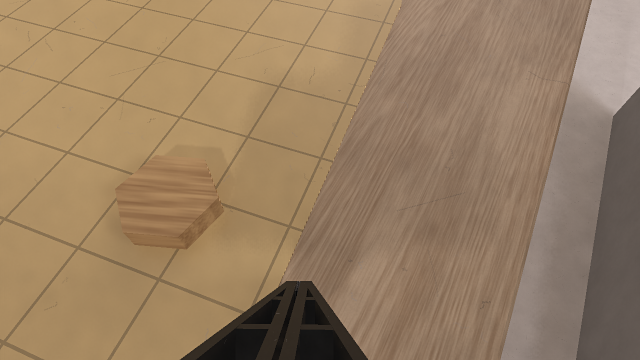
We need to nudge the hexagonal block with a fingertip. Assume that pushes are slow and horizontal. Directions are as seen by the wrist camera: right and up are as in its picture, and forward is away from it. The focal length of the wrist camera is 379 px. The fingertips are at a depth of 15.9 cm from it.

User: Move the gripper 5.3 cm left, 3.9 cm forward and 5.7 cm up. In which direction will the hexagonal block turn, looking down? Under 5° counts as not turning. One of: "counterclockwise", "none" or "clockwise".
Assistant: counterclockwise

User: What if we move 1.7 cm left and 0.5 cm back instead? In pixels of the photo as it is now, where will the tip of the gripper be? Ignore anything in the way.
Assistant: [256, 304]

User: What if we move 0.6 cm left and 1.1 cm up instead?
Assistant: [284, 274]
